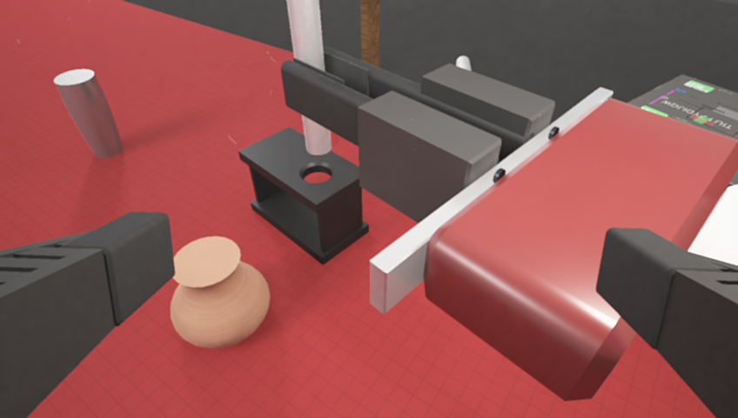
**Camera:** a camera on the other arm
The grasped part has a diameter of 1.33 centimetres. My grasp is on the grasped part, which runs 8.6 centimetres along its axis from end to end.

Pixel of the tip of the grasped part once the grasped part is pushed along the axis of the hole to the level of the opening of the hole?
[321, 170]

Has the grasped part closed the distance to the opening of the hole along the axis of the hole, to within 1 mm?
No

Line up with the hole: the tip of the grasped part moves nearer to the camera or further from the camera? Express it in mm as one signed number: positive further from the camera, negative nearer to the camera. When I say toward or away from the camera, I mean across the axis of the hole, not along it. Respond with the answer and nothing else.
-2

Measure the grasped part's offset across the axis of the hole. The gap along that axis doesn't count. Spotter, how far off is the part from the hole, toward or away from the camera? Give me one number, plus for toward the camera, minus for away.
-2 mm

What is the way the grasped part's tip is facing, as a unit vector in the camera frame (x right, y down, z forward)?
[0.02, 0.74, 0.67]

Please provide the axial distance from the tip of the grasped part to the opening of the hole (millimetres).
13 mm

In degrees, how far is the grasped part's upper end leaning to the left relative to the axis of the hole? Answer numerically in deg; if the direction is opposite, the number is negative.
0.8

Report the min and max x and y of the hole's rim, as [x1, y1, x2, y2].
[301, 163, 331, 181]

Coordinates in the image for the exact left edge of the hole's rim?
[301, 173]

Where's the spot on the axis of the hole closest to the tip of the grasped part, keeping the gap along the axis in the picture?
[314, 152]

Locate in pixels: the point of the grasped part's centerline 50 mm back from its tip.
[309, 60]

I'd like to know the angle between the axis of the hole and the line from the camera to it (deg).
53.8°

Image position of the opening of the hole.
[316, 172]

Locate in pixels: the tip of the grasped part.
[319, 150]
